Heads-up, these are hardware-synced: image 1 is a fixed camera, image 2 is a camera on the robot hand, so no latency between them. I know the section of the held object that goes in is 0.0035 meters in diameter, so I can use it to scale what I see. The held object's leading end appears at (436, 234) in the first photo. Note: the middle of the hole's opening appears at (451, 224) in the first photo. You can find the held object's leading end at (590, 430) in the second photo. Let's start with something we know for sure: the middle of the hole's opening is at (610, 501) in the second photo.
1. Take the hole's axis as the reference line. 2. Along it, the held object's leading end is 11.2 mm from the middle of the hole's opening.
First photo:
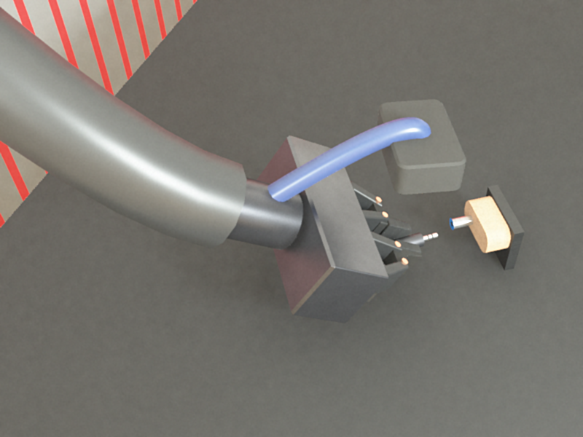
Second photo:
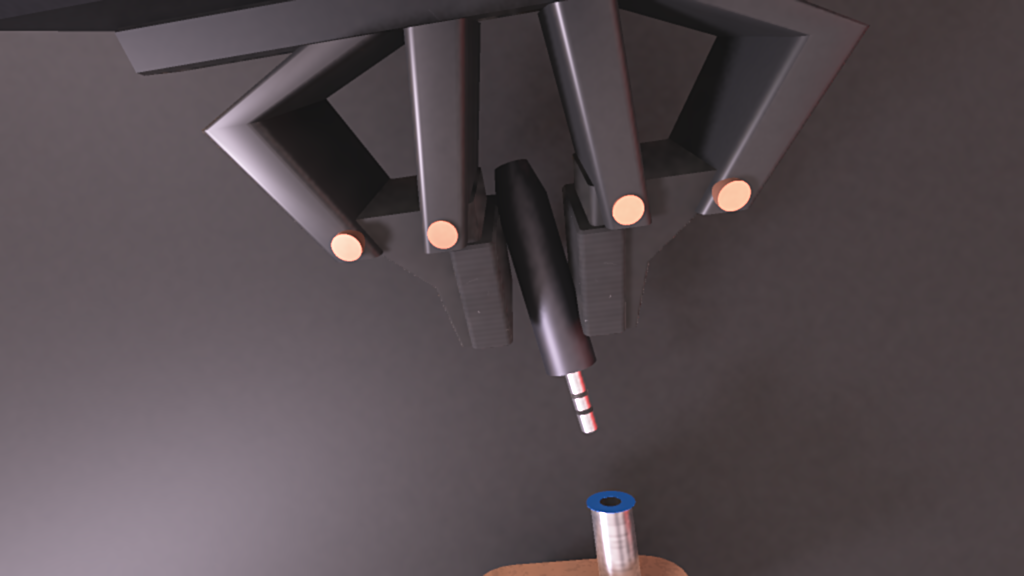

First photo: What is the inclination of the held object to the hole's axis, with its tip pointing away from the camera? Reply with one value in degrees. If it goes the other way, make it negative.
12
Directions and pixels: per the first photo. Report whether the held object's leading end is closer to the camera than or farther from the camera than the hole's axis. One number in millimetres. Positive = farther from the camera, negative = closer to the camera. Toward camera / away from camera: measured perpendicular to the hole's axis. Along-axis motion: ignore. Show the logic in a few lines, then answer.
The first photo: tip at (436, 234), hole at (451, 224)
The second photo: tip at (590, 430), hole at (610, 501)
Let g be the gap along the axis, d the offset away from the first photo's camera, and s the offset downward in the first photo
s ≈ 5.3 mm
In the first photo it looks 12.1 mm out along the axis: 0.95 g + 0.31 d = 12.1
In the second photo it looks -2.1 mm across the axis (right is positive): 0.52 d - 0.85 s = -2.1
Solving: g = 11.2 mm, d = 4.6 mm
So: 4.6
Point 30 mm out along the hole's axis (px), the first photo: (412, 232)
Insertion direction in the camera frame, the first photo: [0.97, -0.21, 0.12]
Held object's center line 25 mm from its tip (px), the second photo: (555, 314)
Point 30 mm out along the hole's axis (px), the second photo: (589, 340)
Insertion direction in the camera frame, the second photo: [0.12, 0.99, -0.06]
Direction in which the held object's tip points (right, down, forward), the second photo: [0.29, 0.95, 0.06]
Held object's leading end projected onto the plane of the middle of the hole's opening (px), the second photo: (597, 486)
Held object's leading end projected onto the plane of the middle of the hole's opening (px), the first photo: (451, 231)
